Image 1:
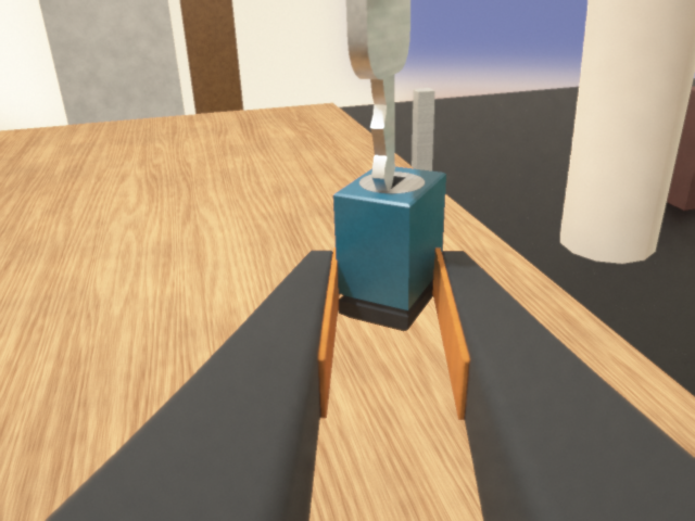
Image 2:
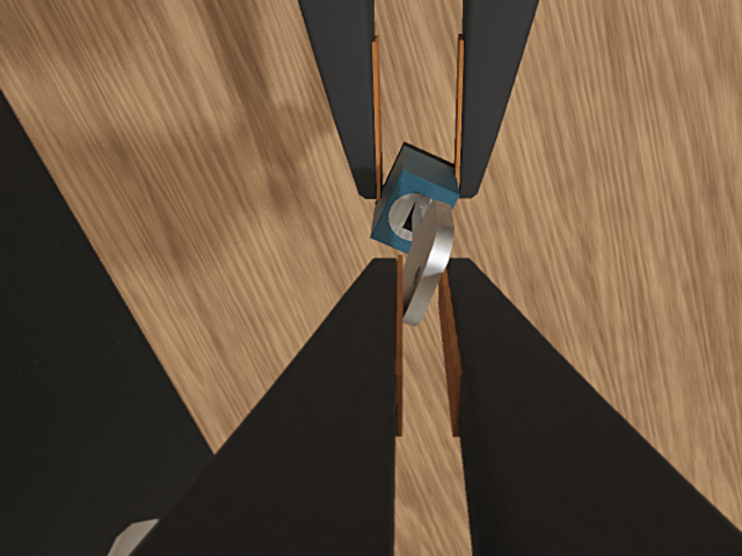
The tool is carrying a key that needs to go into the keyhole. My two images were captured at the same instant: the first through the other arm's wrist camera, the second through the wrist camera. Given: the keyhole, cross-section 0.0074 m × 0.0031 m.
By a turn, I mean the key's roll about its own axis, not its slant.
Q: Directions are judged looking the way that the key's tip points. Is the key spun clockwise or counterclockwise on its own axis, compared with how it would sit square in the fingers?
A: clockwise
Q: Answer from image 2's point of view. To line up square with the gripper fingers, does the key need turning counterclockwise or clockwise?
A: counterclockwise
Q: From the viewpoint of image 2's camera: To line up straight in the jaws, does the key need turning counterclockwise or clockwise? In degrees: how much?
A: 20 degrees counterclockwise
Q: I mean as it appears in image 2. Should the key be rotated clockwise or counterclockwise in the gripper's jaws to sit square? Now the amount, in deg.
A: 20 degrees counterclockwise
